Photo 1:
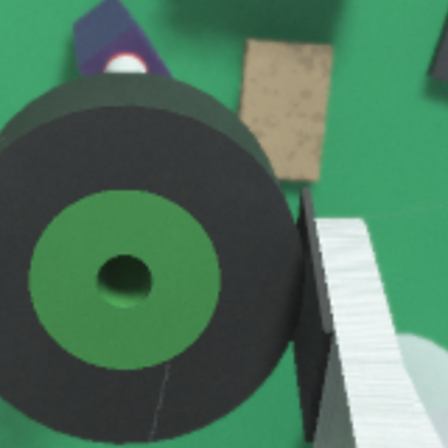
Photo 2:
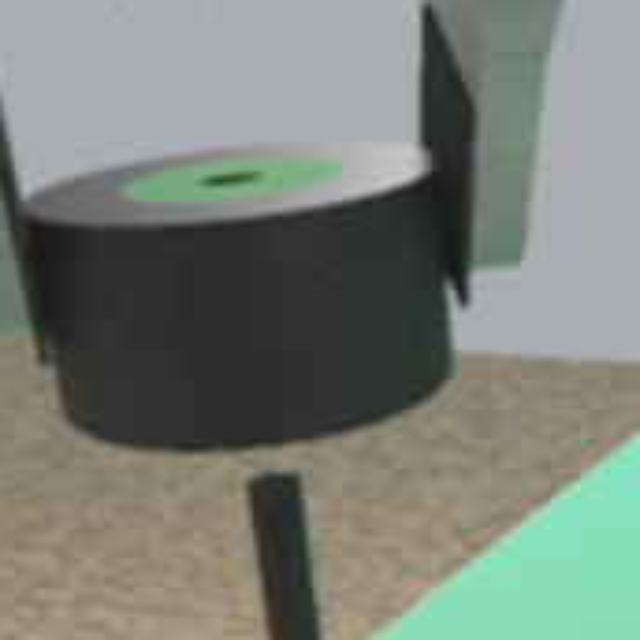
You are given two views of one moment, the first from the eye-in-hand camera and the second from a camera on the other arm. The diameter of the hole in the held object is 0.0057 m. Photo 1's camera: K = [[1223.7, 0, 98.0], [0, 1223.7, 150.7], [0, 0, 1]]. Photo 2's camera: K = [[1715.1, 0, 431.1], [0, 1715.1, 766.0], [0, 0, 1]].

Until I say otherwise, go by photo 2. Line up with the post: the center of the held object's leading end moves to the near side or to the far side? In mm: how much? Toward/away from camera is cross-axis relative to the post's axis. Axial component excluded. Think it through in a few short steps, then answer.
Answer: Photo 2: leading end at [260, 391], post at [273, 481]
Photo 1: leading end at [125, 224], post at [121, 252]
Let g be the gap along the axis, d the offset away from photo 2's camera, and s the offset to the right in photo 2
s ≈ -0.1 mm
In photo 2 it looks 8.3 mm out along the axis: 0.95 g + 0.32 d = 8.3
In photo 1 it looks -3.3 mm out along the axis: 0.33 g - 0.94 d + 0.07 s = -3.3
Solving: g = 6.8 mm, d = 5.9 mm
=> 5.9 mm to the near side
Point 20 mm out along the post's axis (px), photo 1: [120, 314]
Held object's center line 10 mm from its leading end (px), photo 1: [124, 252]
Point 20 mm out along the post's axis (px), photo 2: [242, 258]
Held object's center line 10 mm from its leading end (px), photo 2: [245, 282]
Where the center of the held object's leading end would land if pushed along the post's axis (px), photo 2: [269, 461]
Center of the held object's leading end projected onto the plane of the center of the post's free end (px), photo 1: [125, 207]
